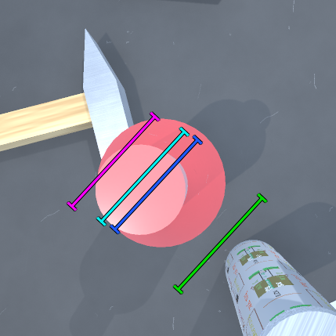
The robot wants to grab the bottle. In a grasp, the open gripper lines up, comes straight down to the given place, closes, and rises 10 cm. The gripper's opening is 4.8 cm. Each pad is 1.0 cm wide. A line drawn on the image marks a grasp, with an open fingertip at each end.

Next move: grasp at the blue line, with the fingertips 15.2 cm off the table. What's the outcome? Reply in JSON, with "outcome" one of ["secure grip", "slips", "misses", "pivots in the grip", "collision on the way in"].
{"outcome": "secure grip"}
